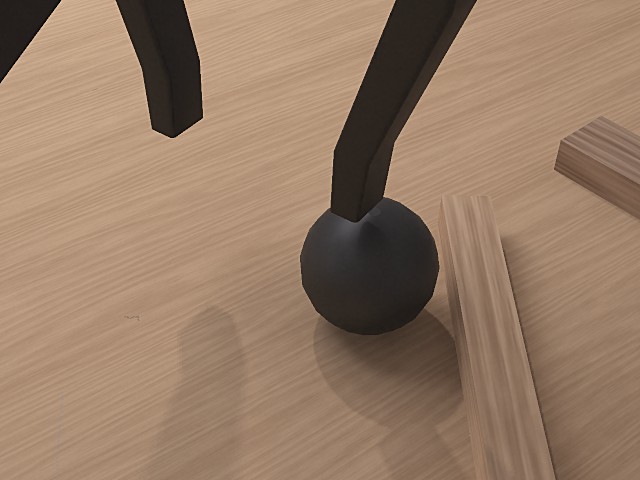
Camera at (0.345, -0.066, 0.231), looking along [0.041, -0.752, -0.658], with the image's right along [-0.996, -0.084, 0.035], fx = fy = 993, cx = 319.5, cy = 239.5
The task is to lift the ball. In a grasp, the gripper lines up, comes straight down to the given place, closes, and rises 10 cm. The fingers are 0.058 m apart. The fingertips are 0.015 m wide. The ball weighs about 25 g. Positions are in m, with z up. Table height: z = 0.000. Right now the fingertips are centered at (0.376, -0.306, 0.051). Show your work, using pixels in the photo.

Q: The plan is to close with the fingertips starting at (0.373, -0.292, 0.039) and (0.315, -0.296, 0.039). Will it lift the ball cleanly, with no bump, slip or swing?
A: Open fingertips: (270, 220) and (463, 227)
Their height above the table: 0.039 m
Way in: clear.
The fingers overlap it by 0.005 m from their tips.
They meet a corner or a slope.
That's too steep for friction to hold.
Answer: No.
